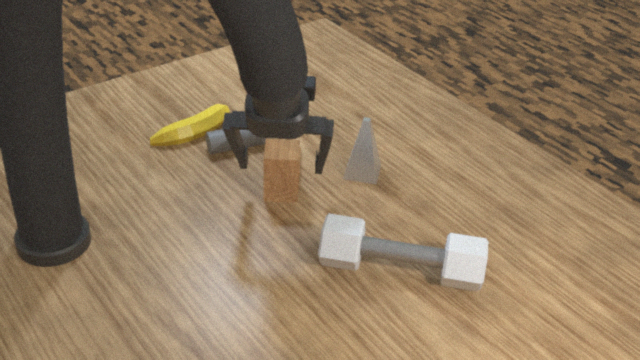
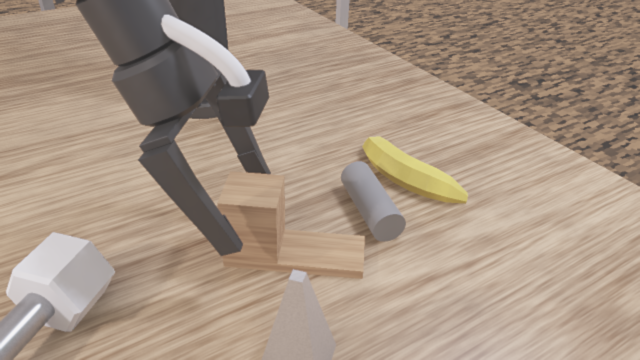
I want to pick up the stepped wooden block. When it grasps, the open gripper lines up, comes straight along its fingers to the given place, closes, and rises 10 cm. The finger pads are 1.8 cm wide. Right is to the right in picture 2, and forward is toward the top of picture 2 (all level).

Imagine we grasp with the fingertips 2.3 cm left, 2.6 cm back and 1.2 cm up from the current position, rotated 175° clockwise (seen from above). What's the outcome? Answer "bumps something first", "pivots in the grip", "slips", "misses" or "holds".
bumps something first
